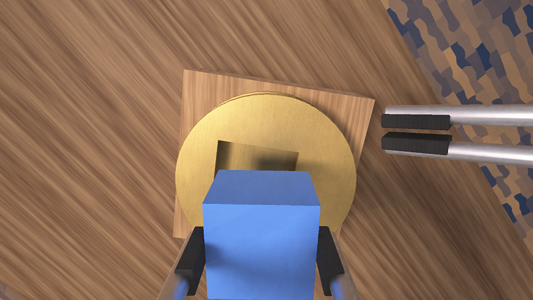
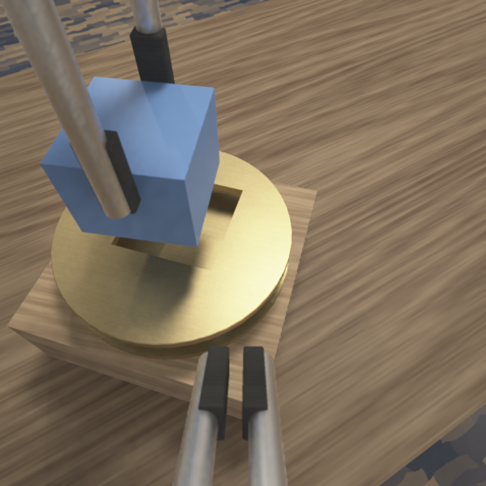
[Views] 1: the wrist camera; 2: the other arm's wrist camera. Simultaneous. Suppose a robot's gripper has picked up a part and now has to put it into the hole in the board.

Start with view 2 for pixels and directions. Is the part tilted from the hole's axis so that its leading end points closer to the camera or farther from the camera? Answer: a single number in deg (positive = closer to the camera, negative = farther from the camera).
0
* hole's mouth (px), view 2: [180, 215]
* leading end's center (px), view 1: [262, 210]
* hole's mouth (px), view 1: [253, 183]
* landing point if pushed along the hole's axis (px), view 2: [164, 225]
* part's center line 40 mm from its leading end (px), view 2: [136, 130]

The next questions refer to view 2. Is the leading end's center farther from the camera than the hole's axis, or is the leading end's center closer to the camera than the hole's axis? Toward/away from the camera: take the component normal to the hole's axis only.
closer

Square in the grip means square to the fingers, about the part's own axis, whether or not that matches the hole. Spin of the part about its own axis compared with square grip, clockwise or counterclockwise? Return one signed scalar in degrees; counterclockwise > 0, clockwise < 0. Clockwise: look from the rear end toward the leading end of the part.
-1
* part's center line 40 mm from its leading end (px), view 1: [261, 250]

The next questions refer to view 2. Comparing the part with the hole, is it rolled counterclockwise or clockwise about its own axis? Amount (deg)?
counterclockwise, 8 degrees

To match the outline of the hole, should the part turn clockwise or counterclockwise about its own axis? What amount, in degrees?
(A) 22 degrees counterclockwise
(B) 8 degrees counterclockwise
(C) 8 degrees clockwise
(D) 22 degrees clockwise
C
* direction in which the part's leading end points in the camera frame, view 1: [0.01, -0.29, 0.96]
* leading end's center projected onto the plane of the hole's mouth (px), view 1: [263, 192]
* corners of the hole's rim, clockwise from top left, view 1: [217, 140], [299, 152], [285, 223], [210, 212]
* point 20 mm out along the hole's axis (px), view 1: [251, 196]
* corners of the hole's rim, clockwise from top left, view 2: [154, 170], [243, 190], [211, 270], [110, 244]
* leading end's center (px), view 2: [155, 194]
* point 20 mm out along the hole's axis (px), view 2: [174, 192]
